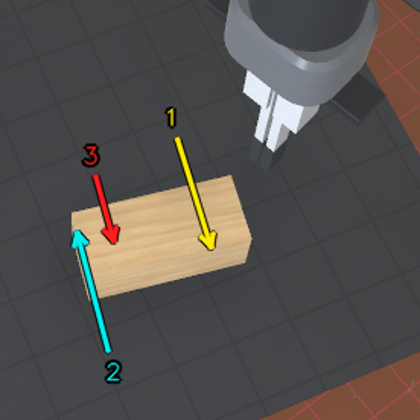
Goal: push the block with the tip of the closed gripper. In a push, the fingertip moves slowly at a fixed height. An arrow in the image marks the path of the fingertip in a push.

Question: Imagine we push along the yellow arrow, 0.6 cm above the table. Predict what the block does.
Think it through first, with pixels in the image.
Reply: The push goes from [177, 138] to [211, 246].
In the image, it goes mostly down.
The center of mass is at [159, 238]. Projected to the push's height, it's at [158, 246].
The push's line passes right of the center of mass.
Pushing down, right of the center of mass, turns it clockwise.
Answer: It slides, and turns clockwise by about 35° (seen from above).
